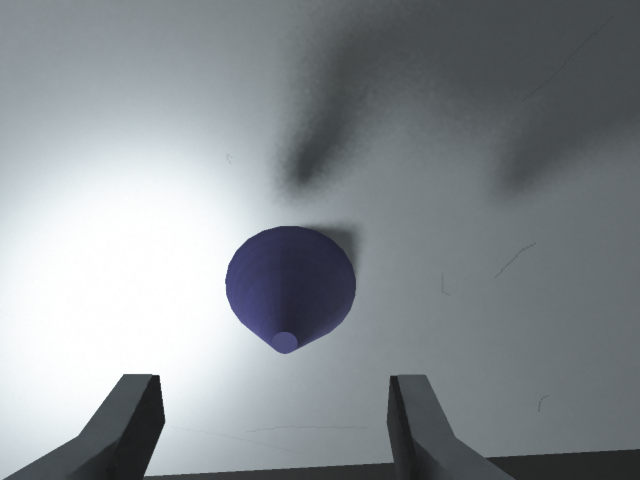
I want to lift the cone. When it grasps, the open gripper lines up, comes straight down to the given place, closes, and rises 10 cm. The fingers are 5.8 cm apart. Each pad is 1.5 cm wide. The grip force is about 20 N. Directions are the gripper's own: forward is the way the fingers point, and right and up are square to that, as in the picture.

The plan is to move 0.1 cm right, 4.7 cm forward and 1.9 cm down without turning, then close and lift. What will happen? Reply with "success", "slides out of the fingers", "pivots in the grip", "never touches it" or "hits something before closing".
slides out of the fingers
